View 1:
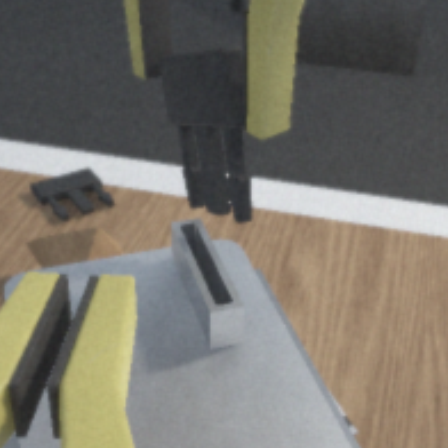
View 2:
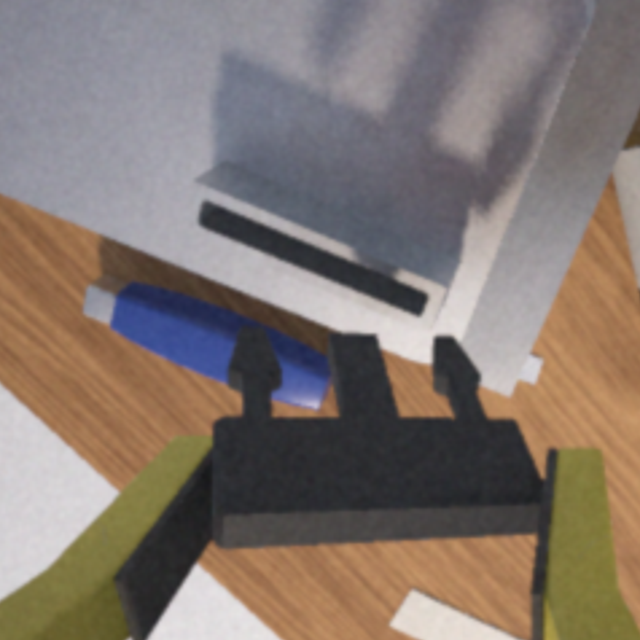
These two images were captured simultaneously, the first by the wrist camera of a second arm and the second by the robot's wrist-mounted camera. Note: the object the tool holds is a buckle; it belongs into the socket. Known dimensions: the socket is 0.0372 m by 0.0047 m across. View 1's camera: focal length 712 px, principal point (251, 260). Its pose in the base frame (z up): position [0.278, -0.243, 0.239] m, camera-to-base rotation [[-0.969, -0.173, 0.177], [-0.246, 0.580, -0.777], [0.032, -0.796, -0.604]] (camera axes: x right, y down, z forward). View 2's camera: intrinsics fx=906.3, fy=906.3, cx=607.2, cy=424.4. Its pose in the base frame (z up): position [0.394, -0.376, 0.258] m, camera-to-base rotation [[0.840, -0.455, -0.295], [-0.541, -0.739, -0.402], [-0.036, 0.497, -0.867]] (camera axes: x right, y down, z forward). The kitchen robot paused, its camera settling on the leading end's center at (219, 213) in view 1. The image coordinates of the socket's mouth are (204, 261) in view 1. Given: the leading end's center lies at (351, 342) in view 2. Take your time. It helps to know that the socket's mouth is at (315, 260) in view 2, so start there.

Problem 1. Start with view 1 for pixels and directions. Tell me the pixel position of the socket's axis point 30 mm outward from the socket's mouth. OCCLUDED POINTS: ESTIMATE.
(203, 164)
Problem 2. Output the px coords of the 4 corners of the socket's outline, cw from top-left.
(179, 225), (195, 222), (233, 302), (215, 306)
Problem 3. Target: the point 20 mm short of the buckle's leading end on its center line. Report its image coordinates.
(209, 141)
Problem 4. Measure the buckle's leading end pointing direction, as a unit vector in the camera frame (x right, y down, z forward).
[0.12, 0.95, 0.27]
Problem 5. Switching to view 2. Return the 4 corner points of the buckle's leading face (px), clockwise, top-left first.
(239, 325), (456, 335), (452, 357), (238, 349)
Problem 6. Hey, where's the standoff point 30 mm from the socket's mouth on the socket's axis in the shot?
(242, 338)
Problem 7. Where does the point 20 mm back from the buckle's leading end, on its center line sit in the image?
(368, 415)
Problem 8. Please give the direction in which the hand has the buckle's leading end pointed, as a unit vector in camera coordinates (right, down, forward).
[-0.33, -0.58, 0.74]
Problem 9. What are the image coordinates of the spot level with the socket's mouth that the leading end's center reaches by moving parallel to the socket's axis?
(364, 323)
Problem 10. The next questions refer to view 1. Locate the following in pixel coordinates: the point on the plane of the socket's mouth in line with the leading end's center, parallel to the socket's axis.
(219, 235)
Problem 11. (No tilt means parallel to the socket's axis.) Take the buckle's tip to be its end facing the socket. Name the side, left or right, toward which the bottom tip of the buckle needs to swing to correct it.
left
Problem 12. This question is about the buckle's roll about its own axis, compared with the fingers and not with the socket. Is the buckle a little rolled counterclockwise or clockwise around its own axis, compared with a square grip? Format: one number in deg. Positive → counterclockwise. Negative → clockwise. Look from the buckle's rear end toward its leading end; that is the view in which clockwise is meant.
-13
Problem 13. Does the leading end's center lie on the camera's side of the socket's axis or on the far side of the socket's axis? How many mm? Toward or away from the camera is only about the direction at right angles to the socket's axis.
12 mm to the far side
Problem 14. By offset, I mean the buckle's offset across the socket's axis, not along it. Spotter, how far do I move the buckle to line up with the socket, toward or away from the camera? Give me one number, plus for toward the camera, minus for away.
+12 mm
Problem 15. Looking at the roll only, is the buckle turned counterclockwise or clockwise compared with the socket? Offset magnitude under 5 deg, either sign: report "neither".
counterclockwise
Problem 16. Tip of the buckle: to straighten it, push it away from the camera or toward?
Away
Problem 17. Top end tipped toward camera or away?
away
